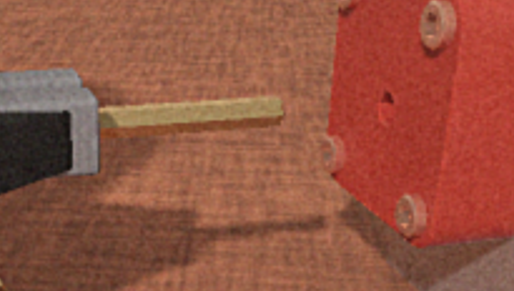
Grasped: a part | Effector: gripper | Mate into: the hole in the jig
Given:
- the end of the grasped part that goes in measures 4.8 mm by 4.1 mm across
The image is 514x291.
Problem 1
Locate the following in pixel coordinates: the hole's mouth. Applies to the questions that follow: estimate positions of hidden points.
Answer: (385, 108)
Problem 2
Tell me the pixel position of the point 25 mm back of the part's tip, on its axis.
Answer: (122, 122)
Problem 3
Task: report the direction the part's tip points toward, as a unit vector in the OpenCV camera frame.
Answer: [0.96, -0.12, 0.24]
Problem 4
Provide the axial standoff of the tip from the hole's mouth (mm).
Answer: 20 mm
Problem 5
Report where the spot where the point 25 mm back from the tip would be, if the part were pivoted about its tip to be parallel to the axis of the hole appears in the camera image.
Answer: (122, 122)
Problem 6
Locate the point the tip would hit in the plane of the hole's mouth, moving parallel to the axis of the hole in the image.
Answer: (396, 102)
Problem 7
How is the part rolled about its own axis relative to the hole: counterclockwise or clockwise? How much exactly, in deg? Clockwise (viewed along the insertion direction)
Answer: Unclear from this view: somewhere between 5 degrees clockwise and 32 degrees counterclockwise. A closer look or another angle would help.
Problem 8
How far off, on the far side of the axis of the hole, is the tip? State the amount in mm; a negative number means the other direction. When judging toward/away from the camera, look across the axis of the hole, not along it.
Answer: -4
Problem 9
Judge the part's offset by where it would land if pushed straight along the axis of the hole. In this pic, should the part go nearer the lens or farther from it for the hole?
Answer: Farther
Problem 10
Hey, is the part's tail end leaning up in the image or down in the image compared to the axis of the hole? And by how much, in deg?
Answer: 0 degrees
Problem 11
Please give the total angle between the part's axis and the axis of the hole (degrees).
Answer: 0 degrees
